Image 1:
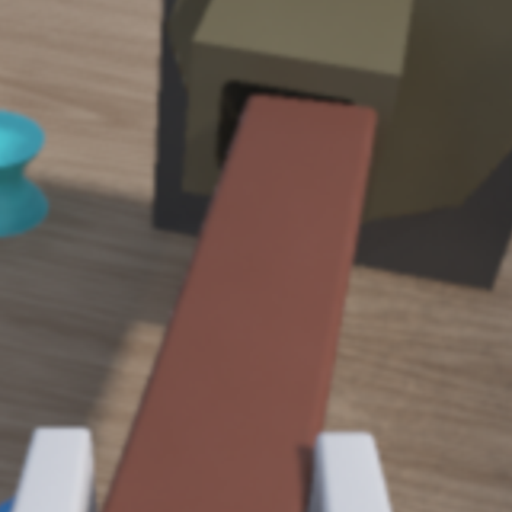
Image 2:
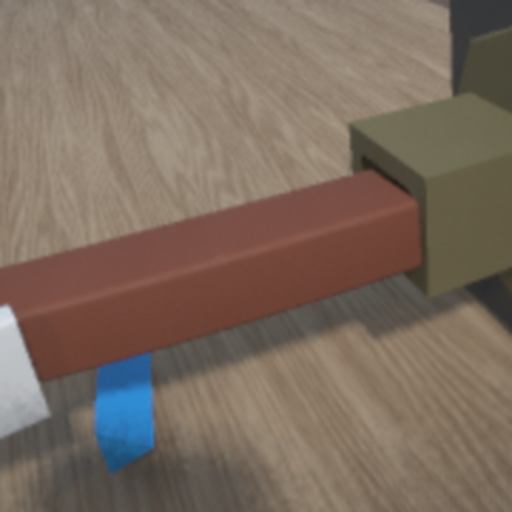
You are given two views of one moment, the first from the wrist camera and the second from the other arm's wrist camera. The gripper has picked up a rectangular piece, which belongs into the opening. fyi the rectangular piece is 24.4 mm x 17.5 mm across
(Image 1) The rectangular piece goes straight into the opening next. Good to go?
No. Twist the rectangular piece 4° clockwise, as seen from its back end. Move the rectangular piece 4.8 mm left. Then push it straight in.
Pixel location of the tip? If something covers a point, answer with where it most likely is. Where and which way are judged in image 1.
[307, 143]
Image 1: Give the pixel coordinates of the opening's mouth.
[283, 137]
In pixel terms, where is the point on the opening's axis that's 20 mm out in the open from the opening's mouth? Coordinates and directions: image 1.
[267, 193]
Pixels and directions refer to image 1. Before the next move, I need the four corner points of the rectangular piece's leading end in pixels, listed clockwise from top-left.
[250, 96], [374, 109], [362, 188], [246, 174]
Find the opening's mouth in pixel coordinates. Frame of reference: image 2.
[386, 206]
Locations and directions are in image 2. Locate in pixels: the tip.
[395, 216]
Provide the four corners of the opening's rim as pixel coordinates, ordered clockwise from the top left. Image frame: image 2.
[360, 151], [412, 192], [414, 265], [364, 218]
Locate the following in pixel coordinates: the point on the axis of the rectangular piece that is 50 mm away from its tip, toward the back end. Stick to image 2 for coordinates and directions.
[193, 276]
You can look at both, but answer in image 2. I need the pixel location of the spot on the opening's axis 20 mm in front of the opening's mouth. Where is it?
[311, 229]
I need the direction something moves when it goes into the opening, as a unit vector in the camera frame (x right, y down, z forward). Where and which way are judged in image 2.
[0.90, -0.23, 0.36]
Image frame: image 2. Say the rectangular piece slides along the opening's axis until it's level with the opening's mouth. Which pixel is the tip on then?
[396, 216]
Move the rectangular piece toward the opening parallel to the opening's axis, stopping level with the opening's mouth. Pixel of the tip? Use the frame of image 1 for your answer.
[308, 142]
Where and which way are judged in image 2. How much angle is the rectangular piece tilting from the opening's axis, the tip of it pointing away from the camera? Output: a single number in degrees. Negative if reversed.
0
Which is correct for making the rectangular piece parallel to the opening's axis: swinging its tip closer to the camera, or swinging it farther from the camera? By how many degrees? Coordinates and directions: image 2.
0°
